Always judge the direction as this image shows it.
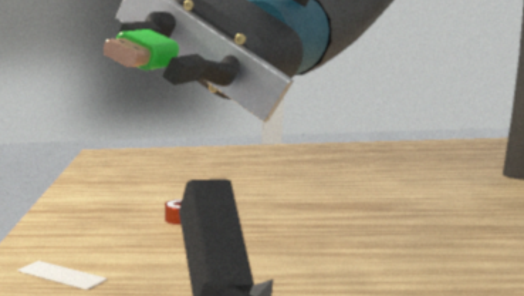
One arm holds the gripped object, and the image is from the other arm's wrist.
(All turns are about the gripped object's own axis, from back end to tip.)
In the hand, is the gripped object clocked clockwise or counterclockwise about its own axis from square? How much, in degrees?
counterclockwise, 10 deg
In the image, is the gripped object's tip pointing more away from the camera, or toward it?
toward
